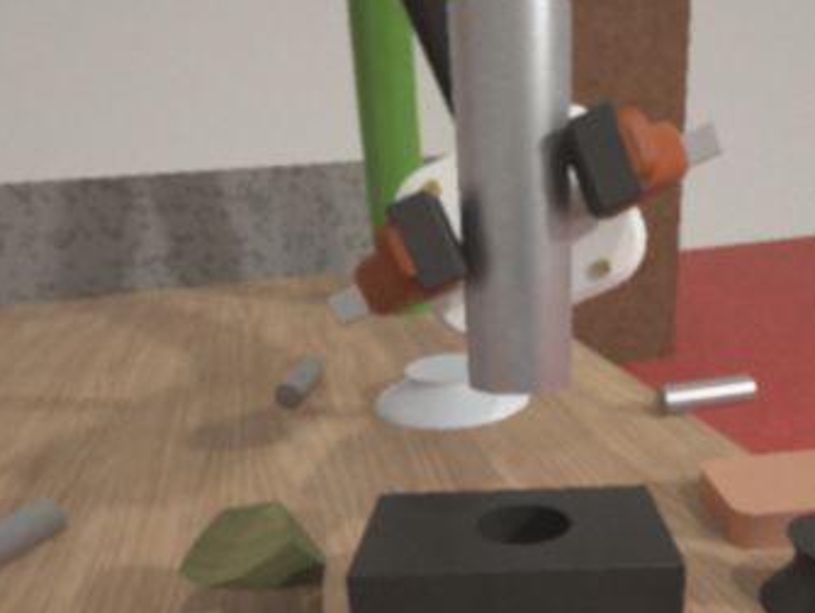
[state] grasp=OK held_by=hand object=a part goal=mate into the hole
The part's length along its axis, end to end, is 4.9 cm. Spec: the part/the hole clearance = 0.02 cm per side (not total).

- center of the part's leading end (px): (520, 382)
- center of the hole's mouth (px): (523, 523)
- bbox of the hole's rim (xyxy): [475, 504, 571, 544]
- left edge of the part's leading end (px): (468, 383)
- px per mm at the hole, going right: 6.0
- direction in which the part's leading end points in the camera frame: [0.03, 0.94, 0.34]
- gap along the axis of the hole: 25 mm
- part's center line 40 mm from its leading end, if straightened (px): (511, 84)
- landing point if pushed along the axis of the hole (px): (524, 532)
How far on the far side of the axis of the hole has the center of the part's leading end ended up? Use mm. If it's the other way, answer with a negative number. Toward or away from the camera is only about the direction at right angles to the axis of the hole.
-3
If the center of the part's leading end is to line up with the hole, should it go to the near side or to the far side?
far side
